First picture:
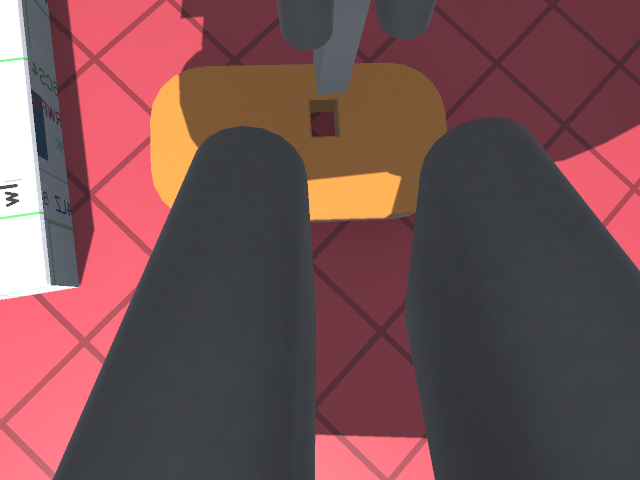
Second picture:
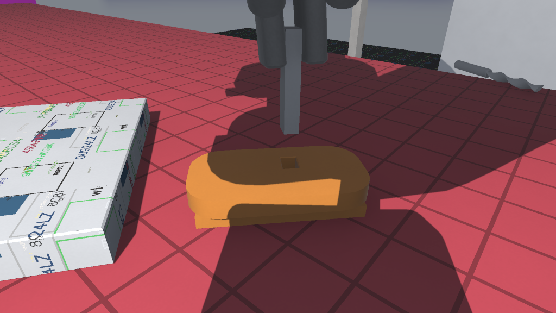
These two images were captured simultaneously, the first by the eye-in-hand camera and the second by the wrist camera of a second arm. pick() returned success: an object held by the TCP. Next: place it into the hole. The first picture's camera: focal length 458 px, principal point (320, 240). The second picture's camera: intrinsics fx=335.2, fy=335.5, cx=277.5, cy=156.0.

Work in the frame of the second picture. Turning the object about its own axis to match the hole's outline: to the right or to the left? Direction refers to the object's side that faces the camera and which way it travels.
left

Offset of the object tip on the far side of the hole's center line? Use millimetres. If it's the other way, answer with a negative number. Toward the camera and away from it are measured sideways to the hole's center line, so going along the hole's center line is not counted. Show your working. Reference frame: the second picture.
The second picture: lower end at (289, 130), hole at (289, 162)
The first picture: lower end at (329, 75), hole at (324, 117)
Let g be the gap along the axis, d the offset away from the second picture's camera, and s the offset to the right in the second picture
s ≈ -0.5 mm
In the second picture it looks 13.3 mm out along the axis: 0.87 g + 0.5 d = 13.3
In the first picture it looks 8.8 mm out along the axis: 0.39 g + 0.92 d + 0.1 s = 8.8
Solving: g = 12.9 mm, d = 4.2 mm
Final answer: 4.2

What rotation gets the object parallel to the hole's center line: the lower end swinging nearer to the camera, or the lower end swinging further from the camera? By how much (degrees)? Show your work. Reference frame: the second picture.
If it were straight, the object would be seen about 66° from end-on
It's seen about 68° from end-on
Its rear end leans 68 - 66 = 2° further from the camera, so its lower end points nearer to the camera
Final answer: further, 2°
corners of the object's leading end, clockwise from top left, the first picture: (312, 58), (340, 55), (346, 92), (317, 95)
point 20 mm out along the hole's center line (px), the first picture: (333, 77)
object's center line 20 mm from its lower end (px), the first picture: (340, 15)
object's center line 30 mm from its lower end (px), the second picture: (290, 55)
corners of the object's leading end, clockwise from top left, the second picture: (279, 126), (294, 125), (298, 133), (284, 134)
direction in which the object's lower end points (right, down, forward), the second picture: [0.00, 0.89, 0.45]
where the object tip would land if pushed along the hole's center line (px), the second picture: (288, 157)
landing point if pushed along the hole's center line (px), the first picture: (324, 101)

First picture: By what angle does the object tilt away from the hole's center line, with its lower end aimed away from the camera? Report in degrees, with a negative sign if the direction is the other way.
-2

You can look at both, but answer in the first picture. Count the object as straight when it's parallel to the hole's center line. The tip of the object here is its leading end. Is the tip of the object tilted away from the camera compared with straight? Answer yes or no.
no
